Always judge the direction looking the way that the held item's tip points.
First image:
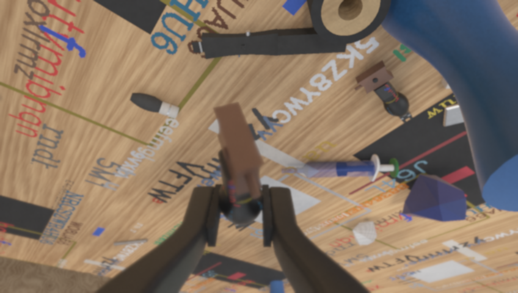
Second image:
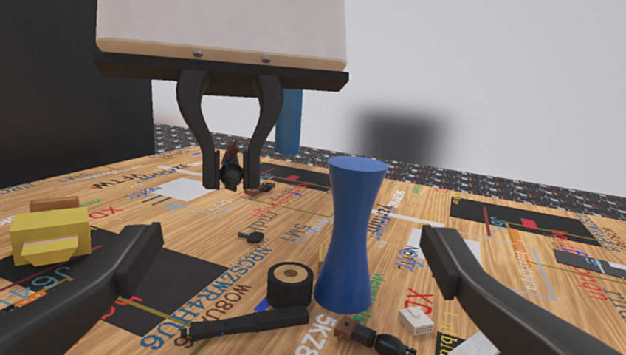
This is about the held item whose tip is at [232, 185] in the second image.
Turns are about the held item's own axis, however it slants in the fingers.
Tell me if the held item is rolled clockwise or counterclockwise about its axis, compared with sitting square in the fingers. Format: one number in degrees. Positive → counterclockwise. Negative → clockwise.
19.4
